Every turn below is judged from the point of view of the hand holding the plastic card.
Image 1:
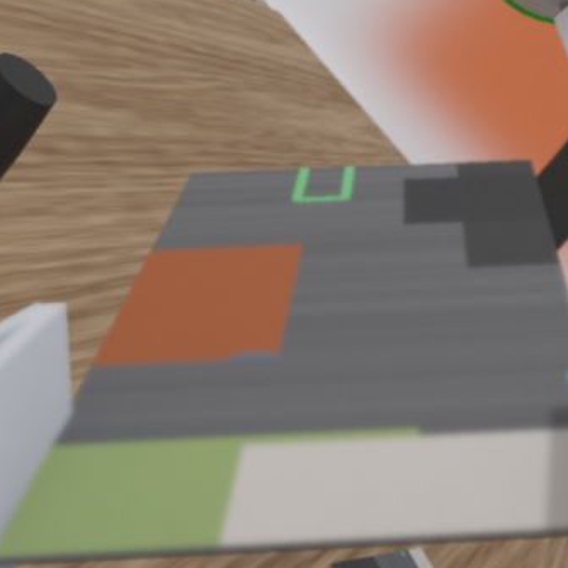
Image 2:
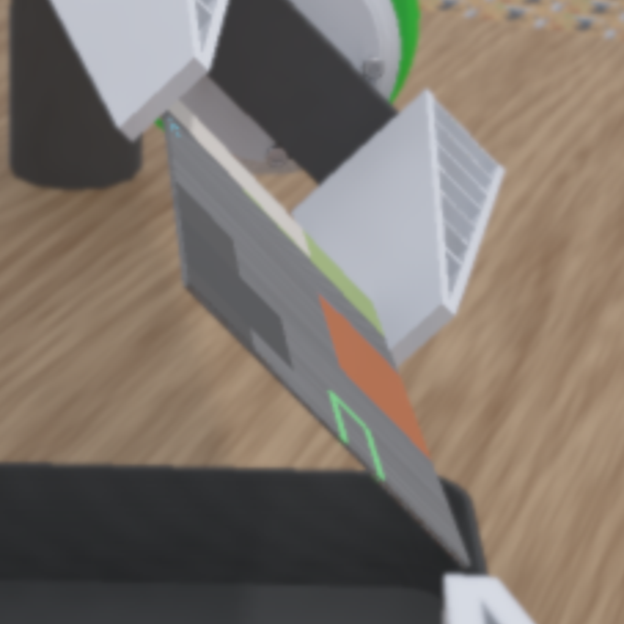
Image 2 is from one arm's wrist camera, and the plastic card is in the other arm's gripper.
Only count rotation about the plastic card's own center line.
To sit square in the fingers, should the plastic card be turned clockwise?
Yes
